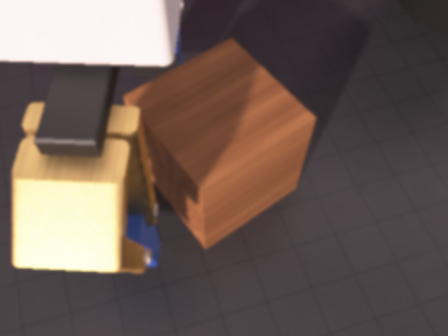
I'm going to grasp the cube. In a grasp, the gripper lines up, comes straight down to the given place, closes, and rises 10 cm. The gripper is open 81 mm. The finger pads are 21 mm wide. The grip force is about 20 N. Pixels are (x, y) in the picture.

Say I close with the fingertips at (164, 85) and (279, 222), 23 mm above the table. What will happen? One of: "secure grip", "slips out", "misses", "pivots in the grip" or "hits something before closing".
secure grip
